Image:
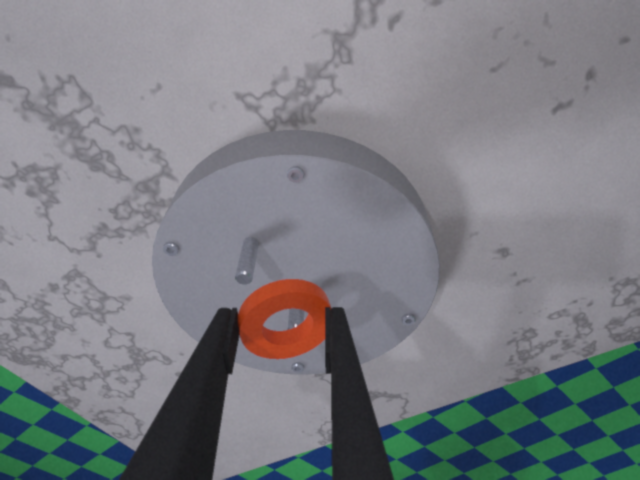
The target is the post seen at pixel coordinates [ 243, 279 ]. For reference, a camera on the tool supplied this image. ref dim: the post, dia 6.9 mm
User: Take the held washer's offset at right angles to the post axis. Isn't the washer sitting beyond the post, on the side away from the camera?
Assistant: No
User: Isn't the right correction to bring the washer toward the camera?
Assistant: No
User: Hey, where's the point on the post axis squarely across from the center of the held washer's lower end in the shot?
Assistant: (232, 331)
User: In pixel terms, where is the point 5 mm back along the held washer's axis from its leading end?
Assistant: (287, 324)
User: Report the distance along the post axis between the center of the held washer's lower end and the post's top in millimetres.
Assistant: 27.1 mm
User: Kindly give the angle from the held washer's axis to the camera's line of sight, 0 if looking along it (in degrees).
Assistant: 47
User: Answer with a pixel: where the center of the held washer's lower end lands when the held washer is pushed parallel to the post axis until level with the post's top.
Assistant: (289, 261)
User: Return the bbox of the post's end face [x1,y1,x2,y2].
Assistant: [236, 274, 250, 284]
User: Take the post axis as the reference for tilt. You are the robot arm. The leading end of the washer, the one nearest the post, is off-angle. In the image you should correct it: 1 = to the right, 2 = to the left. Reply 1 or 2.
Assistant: 1
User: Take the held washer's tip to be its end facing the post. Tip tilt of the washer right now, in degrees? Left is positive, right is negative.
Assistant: +14°
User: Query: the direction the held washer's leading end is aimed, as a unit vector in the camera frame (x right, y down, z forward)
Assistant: [-0.25, -0.60, 0.76]
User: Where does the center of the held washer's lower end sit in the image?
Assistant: (284, 313)
